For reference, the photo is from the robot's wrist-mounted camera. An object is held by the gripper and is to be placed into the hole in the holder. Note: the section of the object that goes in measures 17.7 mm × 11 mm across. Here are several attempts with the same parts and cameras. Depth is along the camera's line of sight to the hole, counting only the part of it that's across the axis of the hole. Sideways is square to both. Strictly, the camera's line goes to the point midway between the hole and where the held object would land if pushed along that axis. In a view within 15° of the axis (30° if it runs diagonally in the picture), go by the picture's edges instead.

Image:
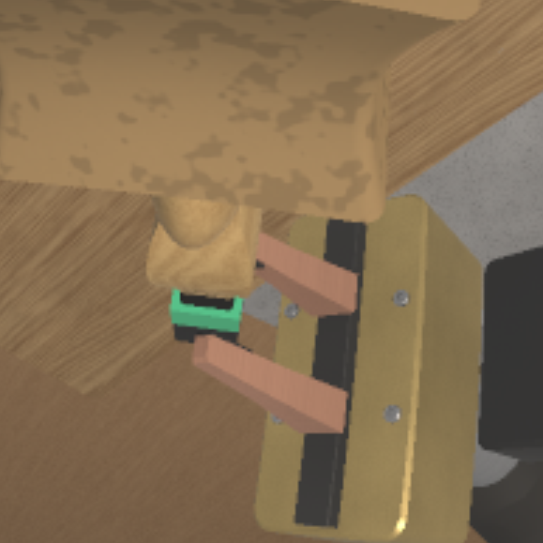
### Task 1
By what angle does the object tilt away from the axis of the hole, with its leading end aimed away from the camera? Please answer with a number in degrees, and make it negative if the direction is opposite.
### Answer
0
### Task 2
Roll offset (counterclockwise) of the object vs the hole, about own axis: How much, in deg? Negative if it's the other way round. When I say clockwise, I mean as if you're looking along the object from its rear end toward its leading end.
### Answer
0
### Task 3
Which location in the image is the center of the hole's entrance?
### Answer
(212, 268)
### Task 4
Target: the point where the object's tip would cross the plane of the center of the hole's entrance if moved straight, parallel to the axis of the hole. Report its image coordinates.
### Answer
(211, 267)

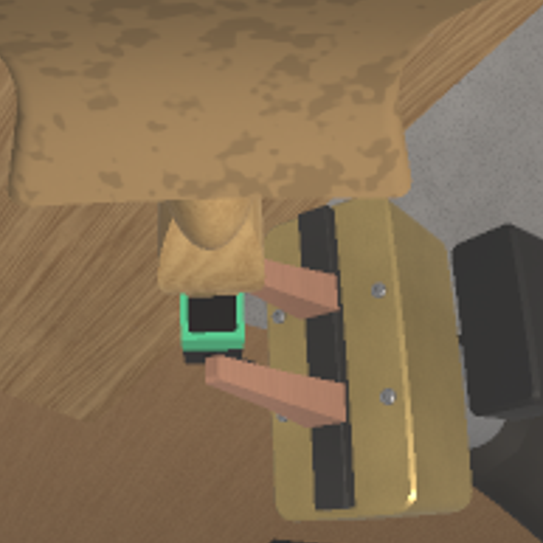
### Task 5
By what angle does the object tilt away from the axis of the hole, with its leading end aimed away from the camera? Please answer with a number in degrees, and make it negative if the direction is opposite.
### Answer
0
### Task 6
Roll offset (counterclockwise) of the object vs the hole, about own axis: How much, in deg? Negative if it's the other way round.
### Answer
0
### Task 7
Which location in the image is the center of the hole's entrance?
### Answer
(211, 296)
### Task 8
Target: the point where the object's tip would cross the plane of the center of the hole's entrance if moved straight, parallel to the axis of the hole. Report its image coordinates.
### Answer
(211, 295)

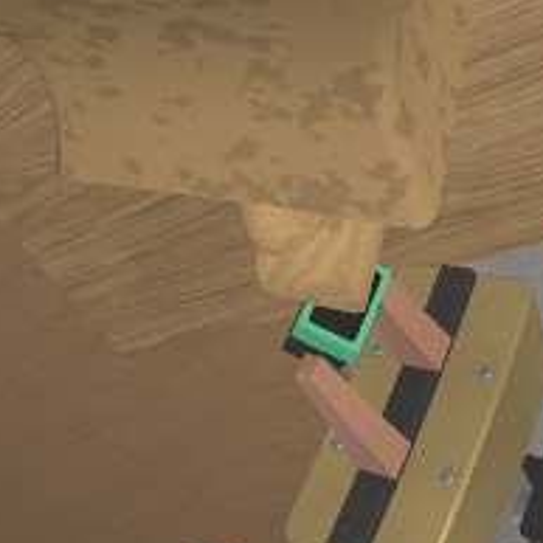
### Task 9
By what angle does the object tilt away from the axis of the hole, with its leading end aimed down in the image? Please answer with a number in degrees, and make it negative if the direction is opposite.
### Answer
4
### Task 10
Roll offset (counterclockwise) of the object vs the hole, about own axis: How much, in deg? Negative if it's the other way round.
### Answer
9
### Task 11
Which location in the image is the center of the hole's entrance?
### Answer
(346, 297)
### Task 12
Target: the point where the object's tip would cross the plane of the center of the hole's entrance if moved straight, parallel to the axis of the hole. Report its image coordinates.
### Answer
(331, 294)

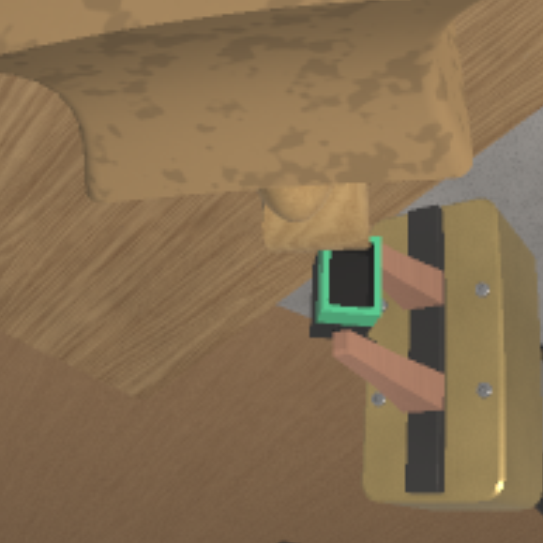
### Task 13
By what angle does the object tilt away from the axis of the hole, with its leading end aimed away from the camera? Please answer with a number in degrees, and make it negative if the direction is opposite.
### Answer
11
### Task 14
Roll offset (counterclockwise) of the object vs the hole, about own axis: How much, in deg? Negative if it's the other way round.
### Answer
3
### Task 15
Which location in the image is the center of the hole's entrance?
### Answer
(352, 272)
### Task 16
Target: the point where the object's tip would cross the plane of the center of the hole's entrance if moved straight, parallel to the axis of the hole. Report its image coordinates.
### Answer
(311, 265)

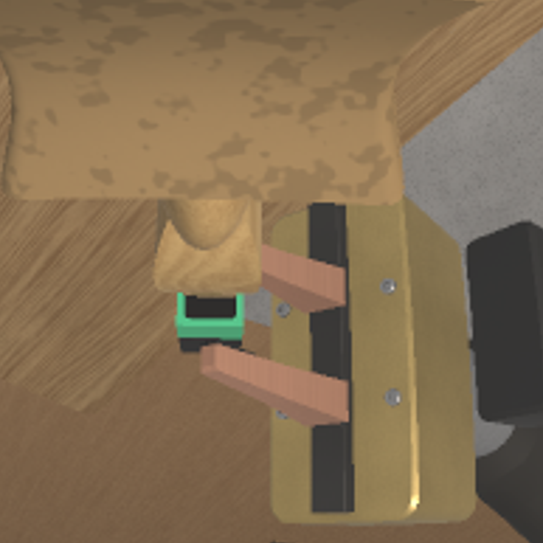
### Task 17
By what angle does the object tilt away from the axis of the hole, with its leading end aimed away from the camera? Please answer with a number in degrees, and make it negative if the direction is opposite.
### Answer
0
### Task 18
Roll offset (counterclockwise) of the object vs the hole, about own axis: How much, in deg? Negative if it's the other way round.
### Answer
0
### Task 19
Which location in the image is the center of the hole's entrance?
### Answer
(210, 280)
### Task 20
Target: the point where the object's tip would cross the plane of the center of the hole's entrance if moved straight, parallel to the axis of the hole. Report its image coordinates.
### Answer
(210, 280)

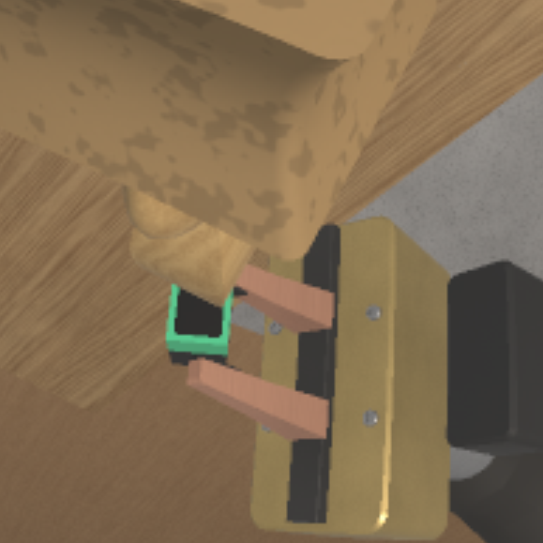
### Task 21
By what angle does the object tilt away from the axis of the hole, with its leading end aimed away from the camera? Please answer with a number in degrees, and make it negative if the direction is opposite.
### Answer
0
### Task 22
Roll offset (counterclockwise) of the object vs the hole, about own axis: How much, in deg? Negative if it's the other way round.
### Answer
-23
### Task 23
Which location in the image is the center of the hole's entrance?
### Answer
(200, 300)
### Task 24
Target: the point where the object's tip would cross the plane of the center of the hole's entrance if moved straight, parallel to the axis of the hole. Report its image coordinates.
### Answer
(213, 303)

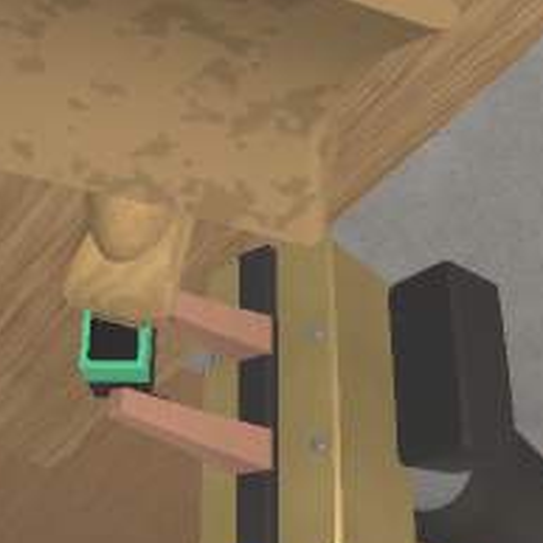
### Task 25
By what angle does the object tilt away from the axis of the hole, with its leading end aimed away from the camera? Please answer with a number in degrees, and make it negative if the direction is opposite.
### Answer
4
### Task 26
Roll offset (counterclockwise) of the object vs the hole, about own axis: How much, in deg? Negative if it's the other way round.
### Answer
-10
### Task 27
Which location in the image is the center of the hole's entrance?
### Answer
(115, 323)
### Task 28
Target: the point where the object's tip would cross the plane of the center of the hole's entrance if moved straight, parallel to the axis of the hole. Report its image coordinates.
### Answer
(137, 322)

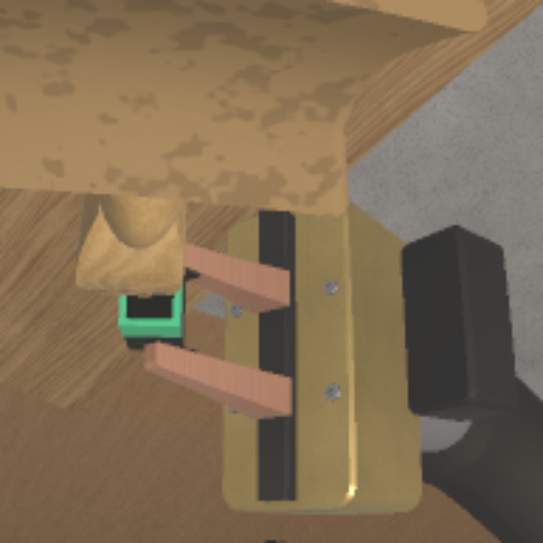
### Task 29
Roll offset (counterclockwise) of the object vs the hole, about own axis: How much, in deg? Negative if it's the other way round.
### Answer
0
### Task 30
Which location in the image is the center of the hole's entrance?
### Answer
(150, 284)
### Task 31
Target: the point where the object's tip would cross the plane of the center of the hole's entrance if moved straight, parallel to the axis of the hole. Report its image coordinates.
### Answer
(139, 302)
